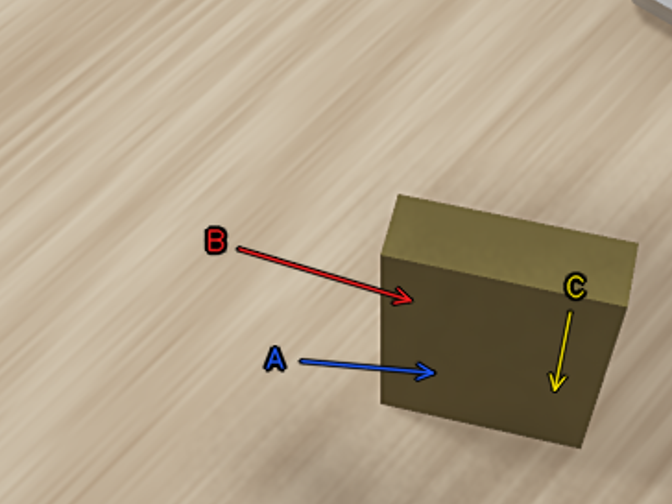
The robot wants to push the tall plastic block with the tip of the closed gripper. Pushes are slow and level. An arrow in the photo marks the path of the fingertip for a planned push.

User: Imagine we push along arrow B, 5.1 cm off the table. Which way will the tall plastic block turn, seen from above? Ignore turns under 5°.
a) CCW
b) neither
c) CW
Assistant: b

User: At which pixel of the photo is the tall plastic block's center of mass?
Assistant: (496, 331)

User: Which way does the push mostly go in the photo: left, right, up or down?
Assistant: right

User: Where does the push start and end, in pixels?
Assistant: From (239, 249) to (410, 300)
